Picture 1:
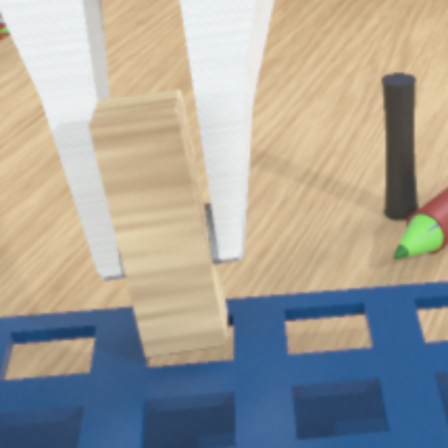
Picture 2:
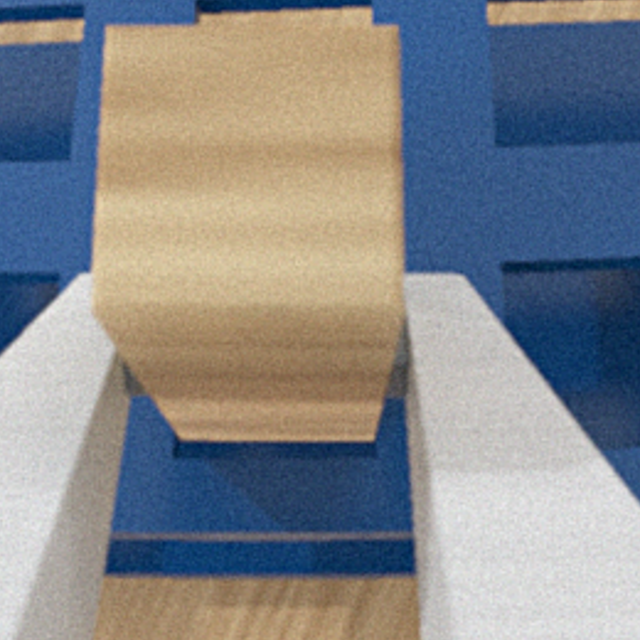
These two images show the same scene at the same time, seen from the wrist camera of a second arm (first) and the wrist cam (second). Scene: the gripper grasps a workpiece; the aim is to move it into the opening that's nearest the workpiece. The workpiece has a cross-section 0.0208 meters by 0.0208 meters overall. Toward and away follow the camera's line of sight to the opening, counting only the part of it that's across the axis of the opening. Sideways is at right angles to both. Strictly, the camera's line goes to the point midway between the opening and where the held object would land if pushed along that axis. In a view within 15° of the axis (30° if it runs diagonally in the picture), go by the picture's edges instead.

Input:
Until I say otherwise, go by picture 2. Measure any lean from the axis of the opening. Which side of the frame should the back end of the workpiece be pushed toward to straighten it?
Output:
Left
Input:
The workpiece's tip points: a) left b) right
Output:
a
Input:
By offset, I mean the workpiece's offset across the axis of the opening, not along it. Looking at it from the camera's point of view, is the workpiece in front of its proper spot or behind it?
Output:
behind
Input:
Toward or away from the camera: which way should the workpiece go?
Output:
Toward the camera
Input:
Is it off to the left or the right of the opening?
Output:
right
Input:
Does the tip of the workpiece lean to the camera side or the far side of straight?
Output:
It leans to the far side, by 8°.
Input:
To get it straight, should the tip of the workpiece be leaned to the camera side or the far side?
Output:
Lean it 8° to the camera side.
